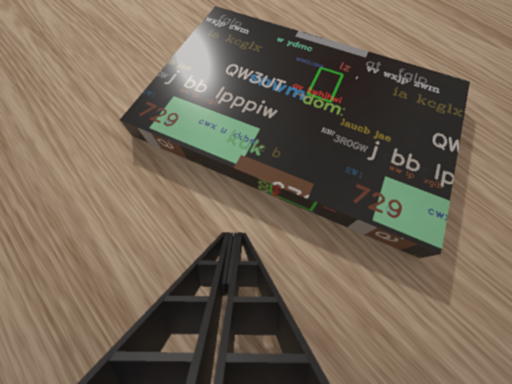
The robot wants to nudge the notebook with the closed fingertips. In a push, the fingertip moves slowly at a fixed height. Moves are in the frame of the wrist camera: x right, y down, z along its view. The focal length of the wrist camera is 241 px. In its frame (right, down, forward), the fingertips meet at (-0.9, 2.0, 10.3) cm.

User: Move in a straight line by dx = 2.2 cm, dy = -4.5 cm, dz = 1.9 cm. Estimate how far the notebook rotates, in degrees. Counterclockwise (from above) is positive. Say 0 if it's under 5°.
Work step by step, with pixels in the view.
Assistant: The push goes from (234, 237) to (281, 141).
In the view, it goes mostly up.
The center of mass is at (298, 109).
The push's line passes through the center of mass.
Pushing up, through the center of mass, slides it with almost no turn.
Answer: 0

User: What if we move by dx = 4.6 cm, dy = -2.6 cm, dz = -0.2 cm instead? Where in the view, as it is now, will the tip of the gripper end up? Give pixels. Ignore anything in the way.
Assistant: (343, 176)

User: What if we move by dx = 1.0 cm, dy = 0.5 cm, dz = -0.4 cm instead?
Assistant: (257, 251)

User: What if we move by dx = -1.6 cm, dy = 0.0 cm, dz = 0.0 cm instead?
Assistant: (195, 237)
